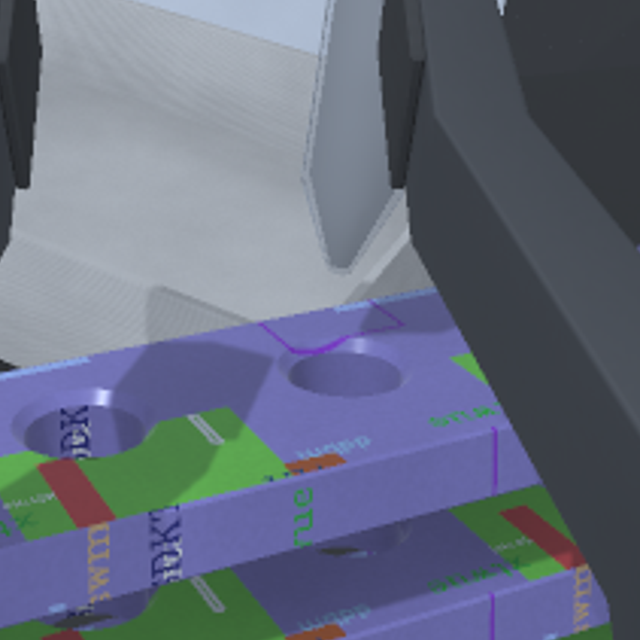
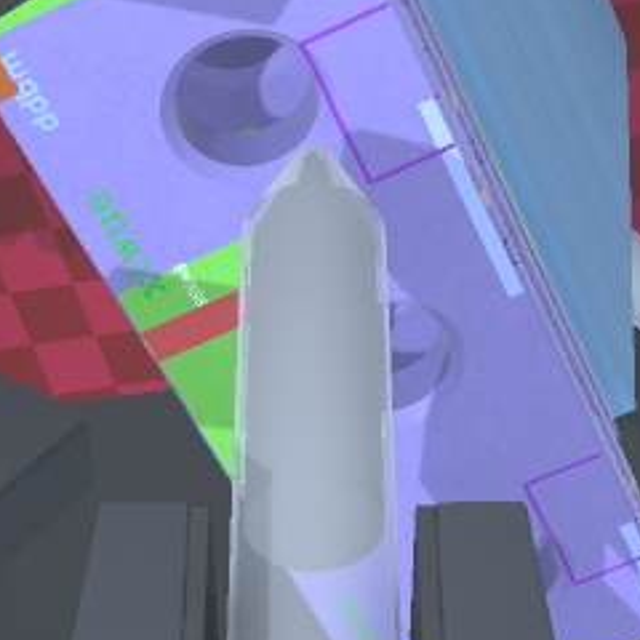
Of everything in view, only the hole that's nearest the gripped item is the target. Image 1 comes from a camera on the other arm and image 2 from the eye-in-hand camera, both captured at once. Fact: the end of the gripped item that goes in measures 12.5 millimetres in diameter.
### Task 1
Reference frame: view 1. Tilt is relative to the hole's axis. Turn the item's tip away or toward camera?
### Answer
toward
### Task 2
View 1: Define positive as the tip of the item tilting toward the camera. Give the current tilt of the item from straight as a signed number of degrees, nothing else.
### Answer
-5
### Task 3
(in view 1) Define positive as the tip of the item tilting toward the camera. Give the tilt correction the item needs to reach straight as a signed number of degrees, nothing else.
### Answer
5
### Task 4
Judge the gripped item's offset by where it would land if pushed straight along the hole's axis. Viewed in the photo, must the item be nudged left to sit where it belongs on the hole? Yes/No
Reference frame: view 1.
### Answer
No
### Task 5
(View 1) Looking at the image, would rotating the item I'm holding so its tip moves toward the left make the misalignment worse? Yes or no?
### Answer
Yes
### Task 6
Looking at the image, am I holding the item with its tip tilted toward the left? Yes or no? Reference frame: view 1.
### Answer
Yes
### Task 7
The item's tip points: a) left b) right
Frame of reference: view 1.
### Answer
a
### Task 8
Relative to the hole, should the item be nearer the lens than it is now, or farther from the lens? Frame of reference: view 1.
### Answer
Nearer
